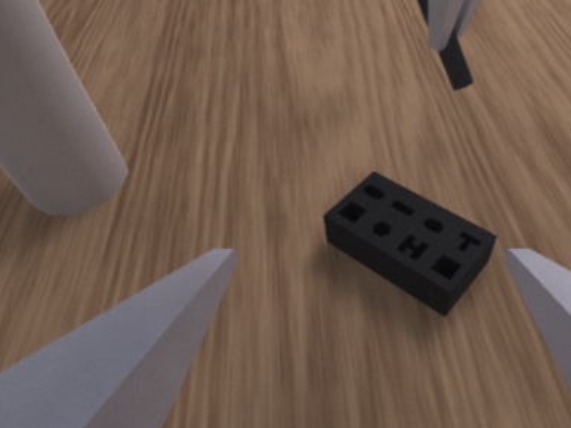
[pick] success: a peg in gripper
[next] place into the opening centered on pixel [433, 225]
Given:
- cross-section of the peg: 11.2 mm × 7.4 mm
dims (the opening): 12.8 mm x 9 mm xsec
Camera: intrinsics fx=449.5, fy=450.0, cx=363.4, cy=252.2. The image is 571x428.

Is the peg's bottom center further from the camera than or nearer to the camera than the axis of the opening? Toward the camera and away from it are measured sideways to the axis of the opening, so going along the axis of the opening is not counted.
further
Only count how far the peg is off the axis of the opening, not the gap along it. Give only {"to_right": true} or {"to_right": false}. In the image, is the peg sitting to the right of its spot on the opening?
{"to_right": true}
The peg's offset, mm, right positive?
4.1 mm
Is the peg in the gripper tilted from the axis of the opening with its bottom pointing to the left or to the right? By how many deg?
right, 31°
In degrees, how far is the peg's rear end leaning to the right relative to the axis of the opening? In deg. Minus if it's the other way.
-31
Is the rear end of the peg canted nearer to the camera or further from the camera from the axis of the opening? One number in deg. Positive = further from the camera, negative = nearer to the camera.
18
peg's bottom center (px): (463, 86)
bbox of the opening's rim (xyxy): [423, 218, 443, 231]
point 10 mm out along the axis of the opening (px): (435, 214)
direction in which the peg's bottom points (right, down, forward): [0.46, 0.78, 0.42]
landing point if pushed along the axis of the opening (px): (441, 213)
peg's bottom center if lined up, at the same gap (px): (452, 98)
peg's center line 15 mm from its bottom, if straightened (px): (468, 56)
